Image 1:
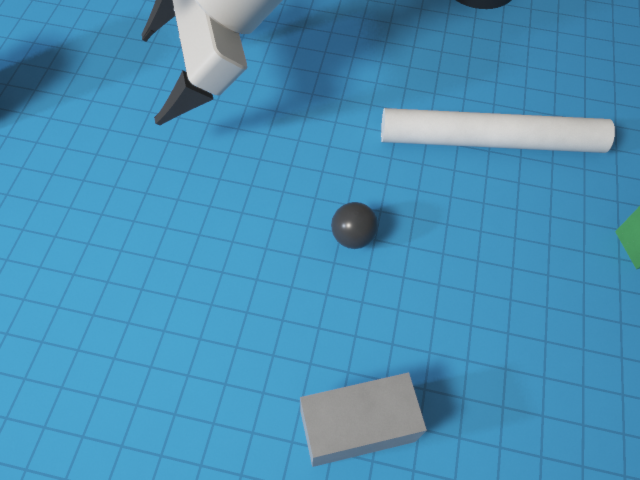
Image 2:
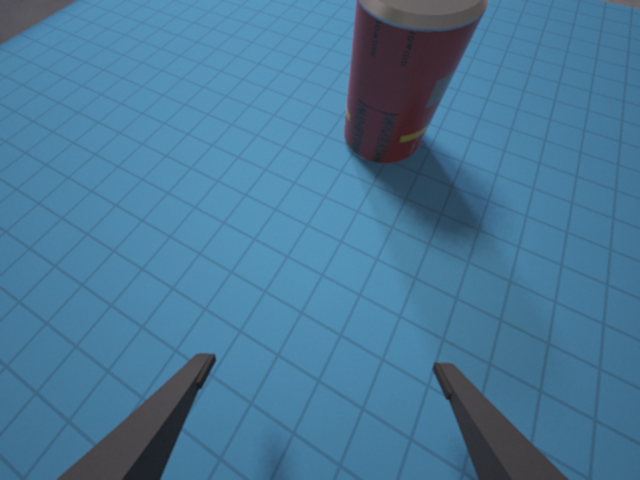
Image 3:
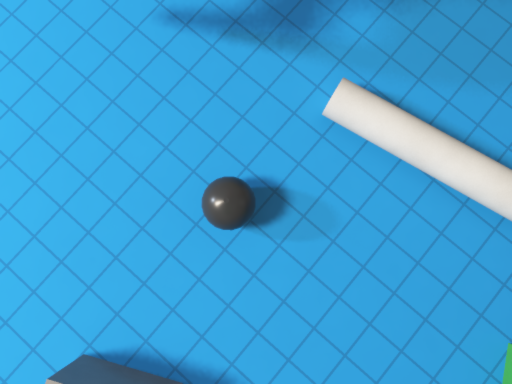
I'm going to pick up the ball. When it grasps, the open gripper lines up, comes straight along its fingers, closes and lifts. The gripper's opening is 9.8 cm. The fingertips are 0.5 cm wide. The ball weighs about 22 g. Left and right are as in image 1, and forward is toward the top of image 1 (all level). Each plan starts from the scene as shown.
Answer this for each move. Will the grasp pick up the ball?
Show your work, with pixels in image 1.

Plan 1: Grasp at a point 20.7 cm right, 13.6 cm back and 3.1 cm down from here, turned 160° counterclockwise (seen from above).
Open fingertips: (371, 274) and (377, 177)
Their height above the table: 2.6 cm
Way in: clear.
The fingers overlap it by 2.4 cm from their tips.
They meet a corner or a slope.
That's too steep for friction to hold.
Answer: No

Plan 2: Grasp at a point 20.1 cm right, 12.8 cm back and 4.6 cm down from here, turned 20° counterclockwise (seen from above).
Open fingertips: (334, 186) and (399, 264)
Their height above the table: 1.1 cm
Way in: clear.
The fingers overlap it by 1.3 cm from their tips.
They meet a corner or a slope.
That's too steep for friction to hold.
Answer: No
